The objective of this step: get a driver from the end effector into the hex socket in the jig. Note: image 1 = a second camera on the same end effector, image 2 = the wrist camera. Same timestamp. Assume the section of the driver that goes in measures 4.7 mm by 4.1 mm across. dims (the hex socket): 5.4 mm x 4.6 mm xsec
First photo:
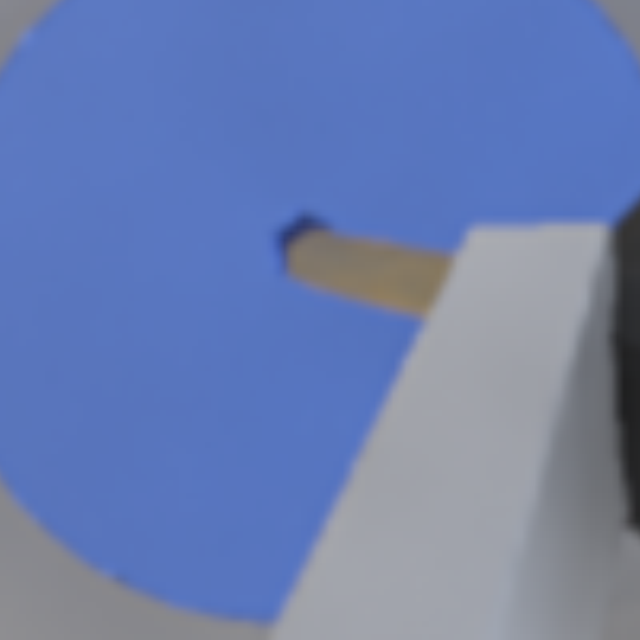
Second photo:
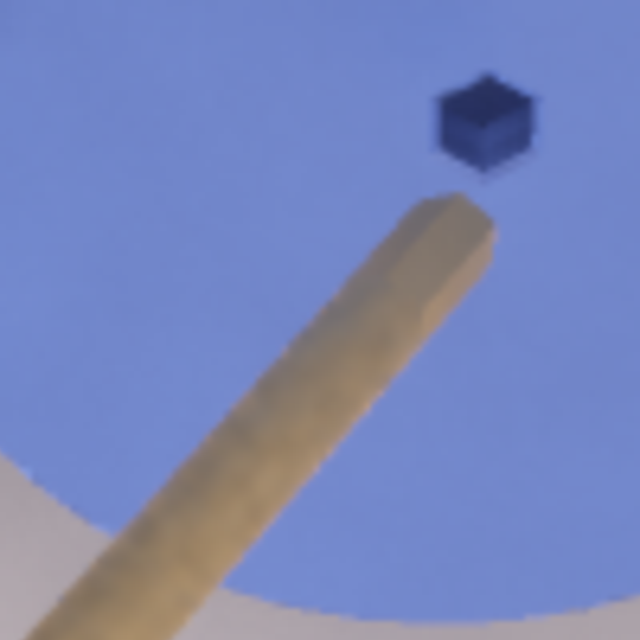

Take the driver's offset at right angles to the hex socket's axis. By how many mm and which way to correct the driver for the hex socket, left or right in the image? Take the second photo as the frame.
1.6 mm right
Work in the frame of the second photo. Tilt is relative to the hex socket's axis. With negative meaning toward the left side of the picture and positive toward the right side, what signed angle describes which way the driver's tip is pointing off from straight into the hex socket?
+21.8°
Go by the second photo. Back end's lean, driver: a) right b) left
b
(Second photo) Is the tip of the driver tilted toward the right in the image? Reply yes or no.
yes
